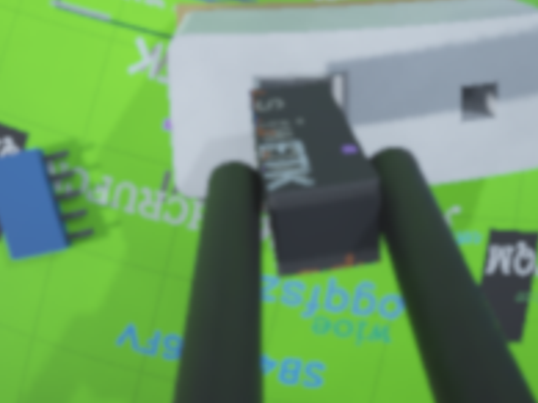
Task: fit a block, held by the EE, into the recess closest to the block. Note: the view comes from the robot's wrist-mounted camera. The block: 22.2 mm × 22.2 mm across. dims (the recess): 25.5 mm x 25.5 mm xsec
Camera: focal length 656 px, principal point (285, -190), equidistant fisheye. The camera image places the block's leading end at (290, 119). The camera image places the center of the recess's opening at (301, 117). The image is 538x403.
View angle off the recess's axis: 20°
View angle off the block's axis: 25°

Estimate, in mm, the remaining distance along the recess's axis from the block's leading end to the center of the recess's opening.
Unclear at this size: roughly 7 to 29 mm. A closer look would help.
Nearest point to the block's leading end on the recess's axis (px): (305, 133)
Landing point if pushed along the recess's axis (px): (287, 104)
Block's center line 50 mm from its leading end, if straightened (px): (305, 192)

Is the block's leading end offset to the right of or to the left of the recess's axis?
Left

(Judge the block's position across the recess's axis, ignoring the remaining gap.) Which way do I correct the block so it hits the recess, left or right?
right

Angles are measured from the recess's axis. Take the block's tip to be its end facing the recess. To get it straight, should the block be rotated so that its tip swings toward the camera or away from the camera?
Away from the camera

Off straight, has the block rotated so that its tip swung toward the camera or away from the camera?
Toward the camera

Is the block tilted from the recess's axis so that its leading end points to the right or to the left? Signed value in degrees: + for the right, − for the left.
-3

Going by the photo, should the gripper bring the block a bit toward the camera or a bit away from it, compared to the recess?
A bit away from the camera, 5.4 mm.

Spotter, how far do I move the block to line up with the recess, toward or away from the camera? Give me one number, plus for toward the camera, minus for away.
-5.4 mm
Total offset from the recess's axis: 6.3 mm
